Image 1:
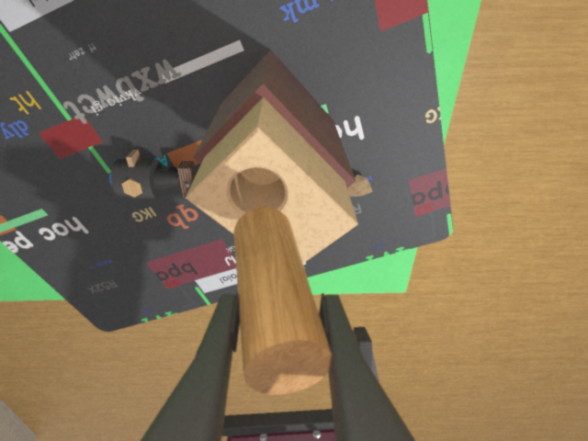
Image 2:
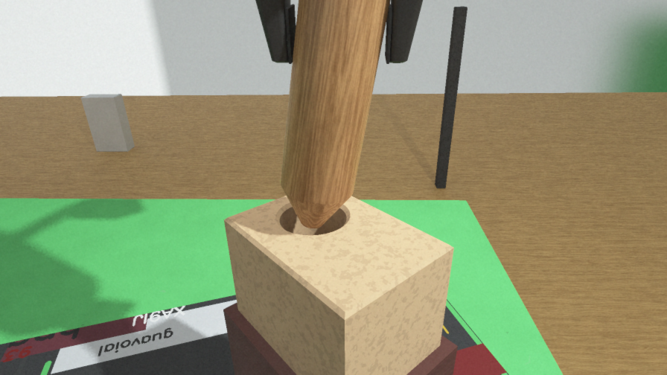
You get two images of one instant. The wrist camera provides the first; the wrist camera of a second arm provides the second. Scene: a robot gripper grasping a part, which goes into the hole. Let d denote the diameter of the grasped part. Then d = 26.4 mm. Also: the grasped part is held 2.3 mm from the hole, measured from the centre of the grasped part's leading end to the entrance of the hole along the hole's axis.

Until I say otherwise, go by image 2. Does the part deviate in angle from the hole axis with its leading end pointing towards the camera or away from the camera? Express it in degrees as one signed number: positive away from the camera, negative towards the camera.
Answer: 1
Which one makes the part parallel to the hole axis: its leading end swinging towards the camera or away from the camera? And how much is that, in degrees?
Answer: Towards, 1 degree
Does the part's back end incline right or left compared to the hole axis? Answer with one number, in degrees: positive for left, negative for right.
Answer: -9
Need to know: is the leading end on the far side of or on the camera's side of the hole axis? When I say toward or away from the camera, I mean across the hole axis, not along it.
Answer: Camera's side
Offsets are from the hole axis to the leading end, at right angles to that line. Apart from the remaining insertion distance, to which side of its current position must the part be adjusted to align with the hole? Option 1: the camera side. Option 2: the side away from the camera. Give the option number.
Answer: 2
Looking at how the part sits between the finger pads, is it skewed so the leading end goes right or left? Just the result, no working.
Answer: Left
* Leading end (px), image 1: [259, 213]
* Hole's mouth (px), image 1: [257, 193]
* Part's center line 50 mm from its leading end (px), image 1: [272, 284]
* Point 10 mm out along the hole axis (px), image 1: [256, 204]
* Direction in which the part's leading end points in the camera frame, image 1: [-0.19, -0.56, 0.81]
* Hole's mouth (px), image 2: [313, 214]
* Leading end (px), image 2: [311, 222]
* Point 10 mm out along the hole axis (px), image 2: [312, 192]
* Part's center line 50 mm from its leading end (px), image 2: [331, 90]
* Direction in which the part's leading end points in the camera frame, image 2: [-0.15, 0.89, 0.44]
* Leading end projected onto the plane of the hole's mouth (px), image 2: [311, 227]
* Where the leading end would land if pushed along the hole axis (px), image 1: [259, 210]
